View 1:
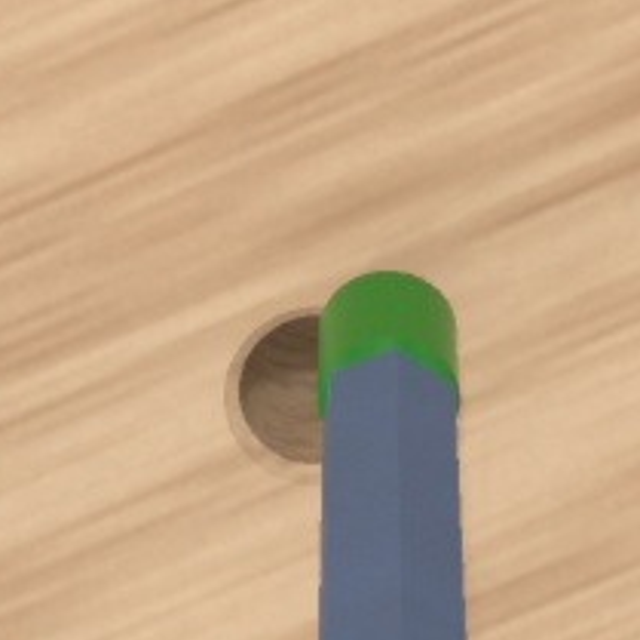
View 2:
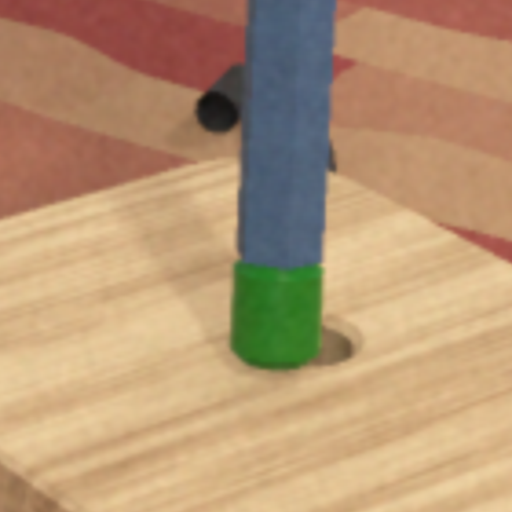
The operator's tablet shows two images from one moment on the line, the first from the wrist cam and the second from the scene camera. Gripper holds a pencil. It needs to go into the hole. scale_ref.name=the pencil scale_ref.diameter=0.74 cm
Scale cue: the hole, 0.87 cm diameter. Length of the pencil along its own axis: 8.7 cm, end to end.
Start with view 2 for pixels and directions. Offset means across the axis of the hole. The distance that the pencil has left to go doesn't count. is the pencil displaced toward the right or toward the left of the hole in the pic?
toward the left
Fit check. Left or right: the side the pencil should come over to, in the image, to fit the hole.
Right
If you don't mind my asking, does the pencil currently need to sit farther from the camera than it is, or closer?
farther
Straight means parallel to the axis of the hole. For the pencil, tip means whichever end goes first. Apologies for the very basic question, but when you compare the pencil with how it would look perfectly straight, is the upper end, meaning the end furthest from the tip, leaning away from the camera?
Yes
